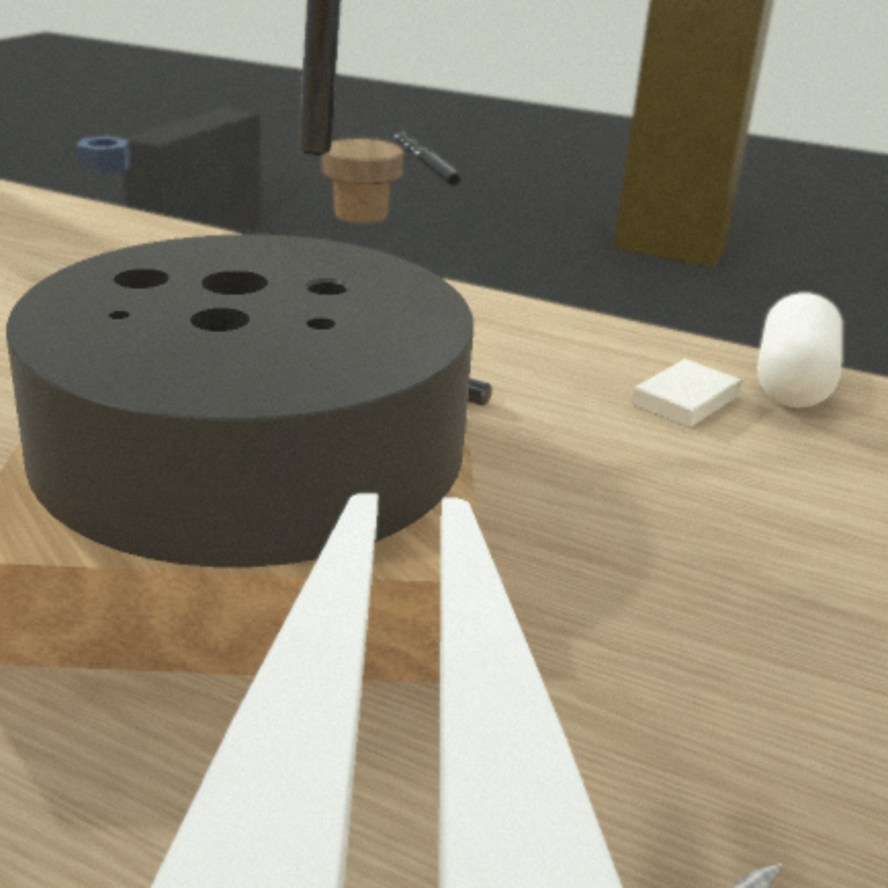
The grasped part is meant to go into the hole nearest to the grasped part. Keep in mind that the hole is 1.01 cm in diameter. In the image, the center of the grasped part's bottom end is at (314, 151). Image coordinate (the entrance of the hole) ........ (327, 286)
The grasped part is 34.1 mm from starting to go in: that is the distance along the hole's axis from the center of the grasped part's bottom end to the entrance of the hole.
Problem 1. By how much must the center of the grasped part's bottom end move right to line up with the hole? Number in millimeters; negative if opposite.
3.7

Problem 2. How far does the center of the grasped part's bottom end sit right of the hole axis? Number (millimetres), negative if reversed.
-3.7

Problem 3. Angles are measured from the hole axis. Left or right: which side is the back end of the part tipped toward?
Right

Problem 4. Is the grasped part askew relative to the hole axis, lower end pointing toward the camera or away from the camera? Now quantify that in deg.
1° toward

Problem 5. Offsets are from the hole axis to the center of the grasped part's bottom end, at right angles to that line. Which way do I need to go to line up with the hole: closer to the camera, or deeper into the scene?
Closer to the camera.
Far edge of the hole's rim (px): (327, 279)
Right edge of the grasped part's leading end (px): (327, 152)
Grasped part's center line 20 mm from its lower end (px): (319, 68)
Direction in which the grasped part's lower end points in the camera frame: [-0.09, 0.89, 0.44]
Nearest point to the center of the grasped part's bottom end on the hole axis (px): (329, 155)
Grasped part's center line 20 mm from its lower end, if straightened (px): (315, 68)
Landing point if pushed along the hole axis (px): (313, 281)
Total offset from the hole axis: 5.1 mm
